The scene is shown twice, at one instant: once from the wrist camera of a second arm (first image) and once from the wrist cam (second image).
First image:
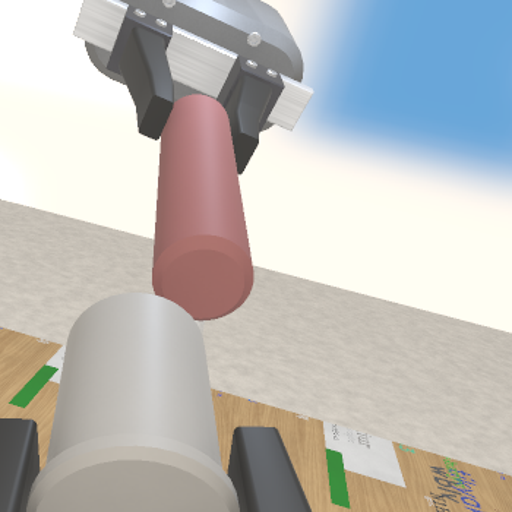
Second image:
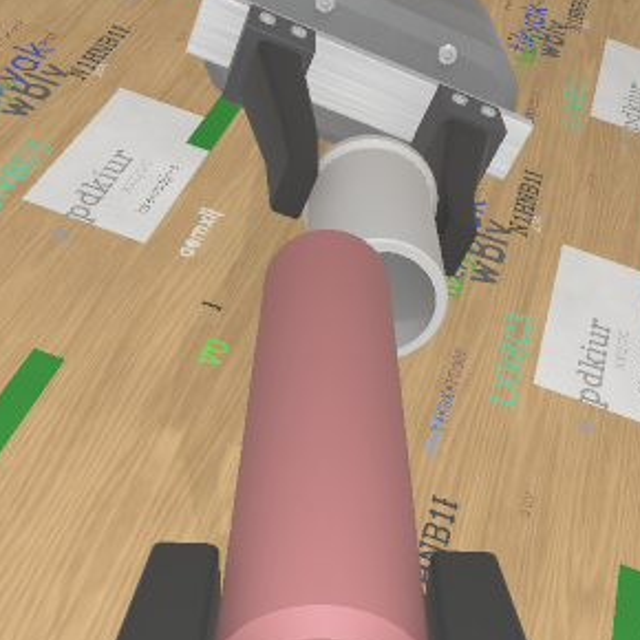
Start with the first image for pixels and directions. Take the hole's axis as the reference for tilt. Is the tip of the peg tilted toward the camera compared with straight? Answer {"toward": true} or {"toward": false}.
{"toward": false}
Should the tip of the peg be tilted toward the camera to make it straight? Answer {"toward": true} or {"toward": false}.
{"toward": true}
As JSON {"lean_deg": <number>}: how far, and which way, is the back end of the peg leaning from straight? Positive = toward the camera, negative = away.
{"lean_deg": 5}
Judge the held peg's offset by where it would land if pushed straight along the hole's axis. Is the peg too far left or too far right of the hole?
right
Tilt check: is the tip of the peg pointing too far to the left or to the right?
left
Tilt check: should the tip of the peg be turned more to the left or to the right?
right
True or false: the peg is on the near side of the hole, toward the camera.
True
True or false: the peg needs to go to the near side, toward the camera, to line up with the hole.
False
